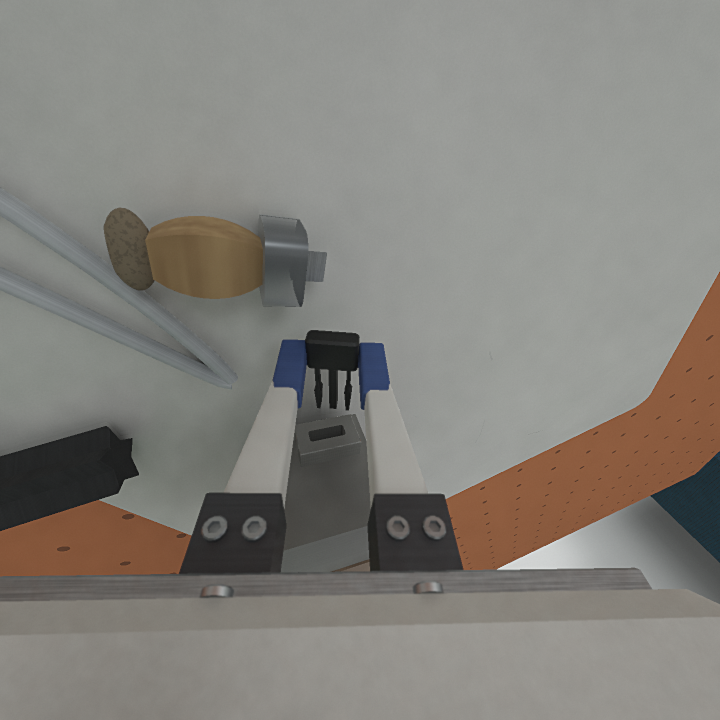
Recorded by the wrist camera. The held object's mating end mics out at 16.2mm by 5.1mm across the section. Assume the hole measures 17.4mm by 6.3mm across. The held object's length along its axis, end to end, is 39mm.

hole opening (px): (327, 432)

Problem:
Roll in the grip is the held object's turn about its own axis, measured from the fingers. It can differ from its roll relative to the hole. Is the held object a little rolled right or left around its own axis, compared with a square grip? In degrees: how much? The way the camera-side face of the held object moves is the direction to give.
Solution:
left, 6°

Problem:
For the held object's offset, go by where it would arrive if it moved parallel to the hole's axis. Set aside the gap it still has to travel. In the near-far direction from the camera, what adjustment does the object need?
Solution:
Move it nearer the camera.

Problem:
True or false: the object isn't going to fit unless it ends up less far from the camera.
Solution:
True

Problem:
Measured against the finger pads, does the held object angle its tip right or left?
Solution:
right
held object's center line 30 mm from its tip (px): (332, 355)

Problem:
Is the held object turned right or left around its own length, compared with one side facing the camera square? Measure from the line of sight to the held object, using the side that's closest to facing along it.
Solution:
left
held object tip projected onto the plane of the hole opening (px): (332, 427)
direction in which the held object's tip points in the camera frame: [-0.04, 0.74, 0.68]
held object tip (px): (333, 405)

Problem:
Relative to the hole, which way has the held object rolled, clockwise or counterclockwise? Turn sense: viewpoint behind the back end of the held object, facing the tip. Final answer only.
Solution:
clockwise

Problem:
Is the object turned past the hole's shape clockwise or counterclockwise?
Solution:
clockwise

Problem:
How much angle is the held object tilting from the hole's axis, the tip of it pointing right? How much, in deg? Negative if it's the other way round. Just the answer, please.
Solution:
2

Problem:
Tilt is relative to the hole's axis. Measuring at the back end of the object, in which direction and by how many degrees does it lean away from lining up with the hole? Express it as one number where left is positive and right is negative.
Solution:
+2°

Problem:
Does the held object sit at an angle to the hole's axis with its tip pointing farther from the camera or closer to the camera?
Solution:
farther

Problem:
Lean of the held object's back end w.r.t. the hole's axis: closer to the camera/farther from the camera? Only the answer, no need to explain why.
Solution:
closer
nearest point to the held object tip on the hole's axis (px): (327, 411)
